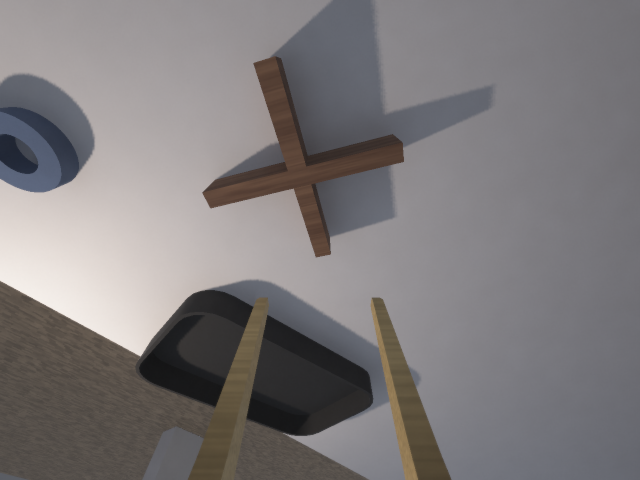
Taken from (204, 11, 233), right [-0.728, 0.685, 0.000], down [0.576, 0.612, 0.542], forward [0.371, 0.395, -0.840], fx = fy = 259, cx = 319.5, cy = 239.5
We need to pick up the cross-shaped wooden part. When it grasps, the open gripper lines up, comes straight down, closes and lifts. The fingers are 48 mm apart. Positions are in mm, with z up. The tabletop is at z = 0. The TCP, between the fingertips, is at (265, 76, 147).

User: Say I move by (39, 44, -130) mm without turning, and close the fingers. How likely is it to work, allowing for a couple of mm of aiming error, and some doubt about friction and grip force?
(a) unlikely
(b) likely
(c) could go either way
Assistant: b

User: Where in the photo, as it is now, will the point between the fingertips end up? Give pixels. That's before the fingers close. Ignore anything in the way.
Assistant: (321, 247)

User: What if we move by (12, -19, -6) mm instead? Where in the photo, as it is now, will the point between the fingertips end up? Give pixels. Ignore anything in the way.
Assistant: (274, 284)

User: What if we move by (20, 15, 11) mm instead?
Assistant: (311, 354)

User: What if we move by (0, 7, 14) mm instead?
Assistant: (330, 334)

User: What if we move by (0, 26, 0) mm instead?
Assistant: (354, 327)

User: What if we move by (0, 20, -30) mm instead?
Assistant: (343, 281)

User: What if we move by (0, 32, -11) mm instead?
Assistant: (359, 316)

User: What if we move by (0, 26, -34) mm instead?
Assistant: (348, 281)

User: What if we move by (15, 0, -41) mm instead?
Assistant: (302, 263)
